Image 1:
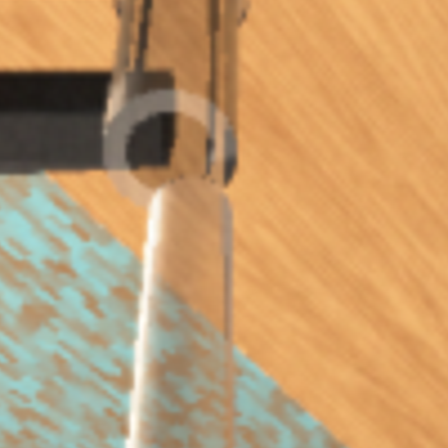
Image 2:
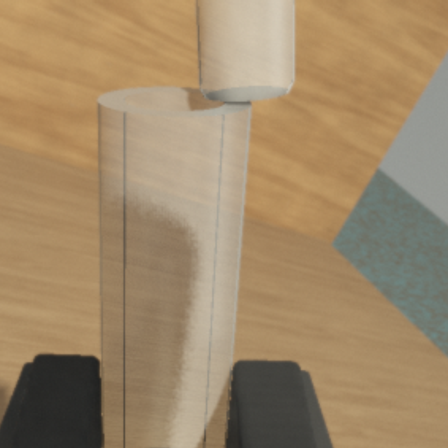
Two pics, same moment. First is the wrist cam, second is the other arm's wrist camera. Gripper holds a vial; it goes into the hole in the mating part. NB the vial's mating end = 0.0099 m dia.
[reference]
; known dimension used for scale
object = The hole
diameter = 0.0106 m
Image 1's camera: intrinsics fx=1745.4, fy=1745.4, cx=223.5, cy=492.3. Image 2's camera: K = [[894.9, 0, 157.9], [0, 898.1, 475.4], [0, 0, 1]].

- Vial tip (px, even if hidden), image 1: [191, 212]
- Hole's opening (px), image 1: [170, 153]
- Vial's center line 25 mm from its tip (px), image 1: [187, 304]
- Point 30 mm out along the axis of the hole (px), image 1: [160, 286]
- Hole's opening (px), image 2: [174, 100]
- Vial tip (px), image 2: [246, 93]
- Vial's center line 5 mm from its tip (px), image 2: [245, 41]
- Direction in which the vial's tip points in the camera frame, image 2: [0.07, 0.85, 0.53]
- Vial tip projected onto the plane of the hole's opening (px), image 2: [246, 98]
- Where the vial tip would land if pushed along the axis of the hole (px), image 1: [191, 209]
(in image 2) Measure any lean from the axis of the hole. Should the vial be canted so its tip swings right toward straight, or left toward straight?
Left
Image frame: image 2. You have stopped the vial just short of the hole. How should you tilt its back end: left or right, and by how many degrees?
Right, 6°
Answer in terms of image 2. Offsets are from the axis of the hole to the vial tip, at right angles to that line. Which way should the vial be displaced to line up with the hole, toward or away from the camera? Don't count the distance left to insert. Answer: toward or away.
toward
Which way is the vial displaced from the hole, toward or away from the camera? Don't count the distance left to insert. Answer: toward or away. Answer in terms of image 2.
away
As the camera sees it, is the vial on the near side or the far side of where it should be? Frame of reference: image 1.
the far side
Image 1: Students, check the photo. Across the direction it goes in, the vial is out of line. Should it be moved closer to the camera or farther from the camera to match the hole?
Closer
